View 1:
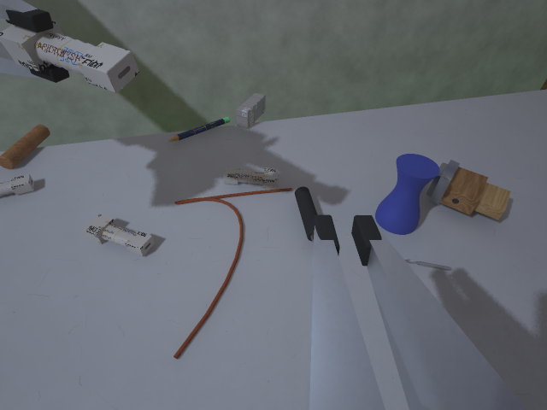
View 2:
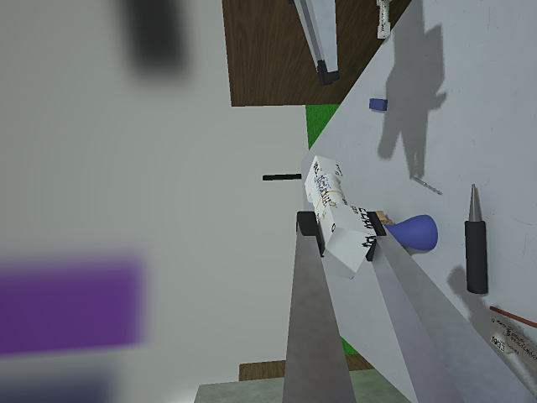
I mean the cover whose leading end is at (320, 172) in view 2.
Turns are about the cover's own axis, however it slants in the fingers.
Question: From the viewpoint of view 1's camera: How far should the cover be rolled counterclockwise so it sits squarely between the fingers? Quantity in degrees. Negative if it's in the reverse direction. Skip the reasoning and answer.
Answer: -14
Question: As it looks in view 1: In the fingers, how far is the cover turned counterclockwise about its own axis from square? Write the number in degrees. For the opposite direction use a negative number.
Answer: 14
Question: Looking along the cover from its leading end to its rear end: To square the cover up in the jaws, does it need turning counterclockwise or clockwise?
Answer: Clockwise
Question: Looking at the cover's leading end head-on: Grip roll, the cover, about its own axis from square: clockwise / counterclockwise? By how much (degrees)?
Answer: Counterclockwise, 14°
